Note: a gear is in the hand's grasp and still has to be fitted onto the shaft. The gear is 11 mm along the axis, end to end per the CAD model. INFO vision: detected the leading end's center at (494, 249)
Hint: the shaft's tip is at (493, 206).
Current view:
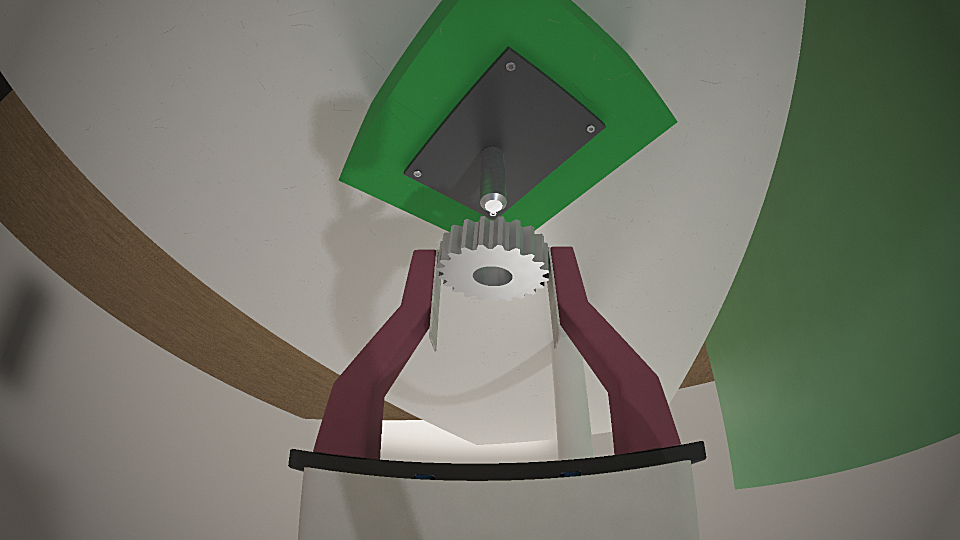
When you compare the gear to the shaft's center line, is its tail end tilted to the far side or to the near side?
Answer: far side
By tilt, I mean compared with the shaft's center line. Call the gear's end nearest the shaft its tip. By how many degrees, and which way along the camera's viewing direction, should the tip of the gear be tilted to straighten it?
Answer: 5° away from the camera
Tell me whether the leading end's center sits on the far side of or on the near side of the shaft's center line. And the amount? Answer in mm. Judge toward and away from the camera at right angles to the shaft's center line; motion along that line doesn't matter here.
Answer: near side, 4.2 mm
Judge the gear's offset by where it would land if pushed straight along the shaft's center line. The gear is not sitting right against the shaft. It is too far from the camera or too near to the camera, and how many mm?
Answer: Too near to the camera, by 4.2 mm.
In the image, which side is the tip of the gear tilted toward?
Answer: Right
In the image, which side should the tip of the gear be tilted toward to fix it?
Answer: Left
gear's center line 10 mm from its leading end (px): (492, 273)
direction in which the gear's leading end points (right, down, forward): [0.05, -0.86, 0.51]
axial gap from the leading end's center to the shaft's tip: 26.8 mm
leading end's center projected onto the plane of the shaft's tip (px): (492, 198)
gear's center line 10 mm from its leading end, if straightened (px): (494, 272)
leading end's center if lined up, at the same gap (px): (494, 256)
